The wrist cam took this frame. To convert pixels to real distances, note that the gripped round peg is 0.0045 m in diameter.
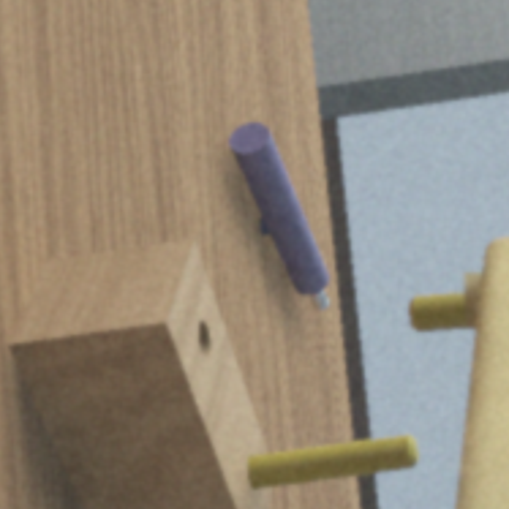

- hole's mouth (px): (204, 338)
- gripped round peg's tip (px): (410, 314)
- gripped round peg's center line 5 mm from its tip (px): (450, 311)
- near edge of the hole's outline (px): (198, 339)
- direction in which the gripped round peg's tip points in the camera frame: [-1.00, 0.08, 0.02]
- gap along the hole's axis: 0.026 m
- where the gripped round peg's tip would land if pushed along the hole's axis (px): (202, 343)
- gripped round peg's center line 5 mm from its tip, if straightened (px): (450, 309)

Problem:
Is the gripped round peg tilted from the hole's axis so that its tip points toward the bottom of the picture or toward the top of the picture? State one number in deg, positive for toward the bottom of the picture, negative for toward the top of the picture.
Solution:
-4

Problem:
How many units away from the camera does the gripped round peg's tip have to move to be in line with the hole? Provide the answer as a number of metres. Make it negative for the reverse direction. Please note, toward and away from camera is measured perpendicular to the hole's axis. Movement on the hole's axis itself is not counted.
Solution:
0.001

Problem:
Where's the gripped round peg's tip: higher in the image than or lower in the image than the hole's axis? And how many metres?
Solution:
0.001 m lower
